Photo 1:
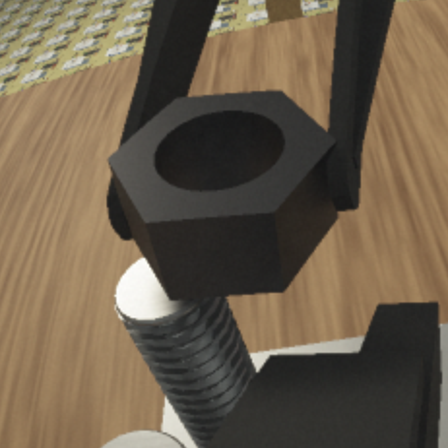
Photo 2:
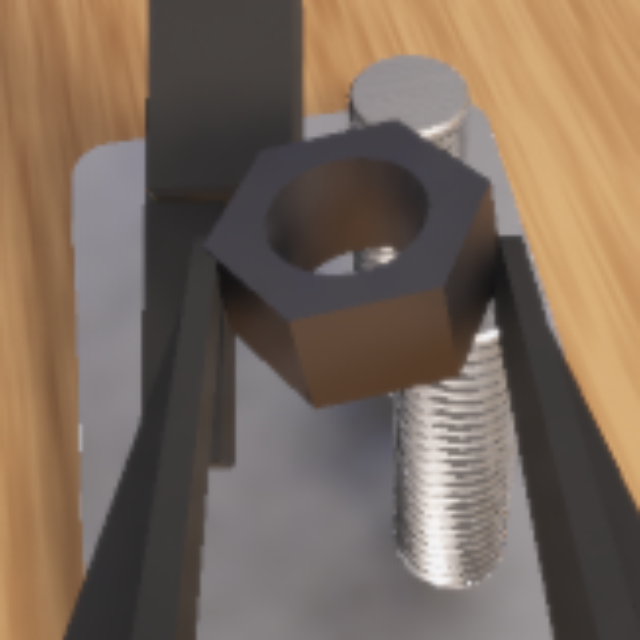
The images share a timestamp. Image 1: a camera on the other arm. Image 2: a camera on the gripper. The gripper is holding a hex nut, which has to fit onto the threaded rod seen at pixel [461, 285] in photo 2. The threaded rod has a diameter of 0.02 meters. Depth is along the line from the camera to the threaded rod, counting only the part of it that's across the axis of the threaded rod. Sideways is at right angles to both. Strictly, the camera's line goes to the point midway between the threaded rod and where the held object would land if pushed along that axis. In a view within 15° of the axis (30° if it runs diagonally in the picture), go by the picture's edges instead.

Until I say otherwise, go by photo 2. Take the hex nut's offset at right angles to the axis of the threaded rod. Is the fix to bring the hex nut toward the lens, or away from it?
Away from the lens, 8 mm.

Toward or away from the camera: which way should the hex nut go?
Away from the camera

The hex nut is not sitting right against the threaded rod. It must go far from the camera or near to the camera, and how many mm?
Far from the camera, by 8 mm.

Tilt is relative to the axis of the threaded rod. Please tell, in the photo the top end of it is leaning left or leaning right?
left

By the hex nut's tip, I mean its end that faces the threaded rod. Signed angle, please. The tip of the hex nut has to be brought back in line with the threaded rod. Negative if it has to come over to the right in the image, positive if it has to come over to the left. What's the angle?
8°

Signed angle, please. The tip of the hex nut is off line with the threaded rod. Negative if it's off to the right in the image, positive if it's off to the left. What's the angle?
-8°

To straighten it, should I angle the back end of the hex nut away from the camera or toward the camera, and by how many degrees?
Toward the camera, 3 degrees

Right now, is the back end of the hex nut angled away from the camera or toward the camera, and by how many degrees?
Away from the camera, 3 degrees

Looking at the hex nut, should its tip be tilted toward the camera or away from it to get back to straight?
away

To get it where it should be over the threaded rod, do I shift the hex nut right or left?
right

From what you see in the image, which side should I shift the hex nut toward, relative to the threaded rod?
The right
